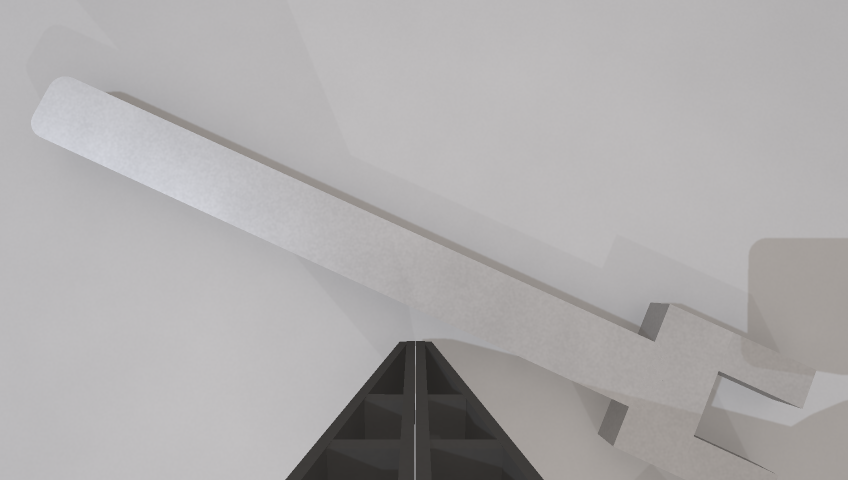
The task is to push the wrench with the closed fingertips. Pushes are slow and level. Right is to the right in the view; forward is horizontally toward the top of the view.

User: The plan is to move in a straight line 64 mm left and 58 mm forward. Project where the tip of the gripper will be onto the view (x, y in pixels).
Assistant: [154, 124]

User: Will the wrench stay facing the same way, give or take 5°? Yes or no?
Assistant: No

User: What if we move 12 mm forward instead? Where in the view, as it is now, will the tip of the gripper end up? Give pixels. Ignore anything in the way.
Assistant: [415, 313]

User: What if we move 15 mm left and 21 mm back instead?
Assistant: [350, 458]
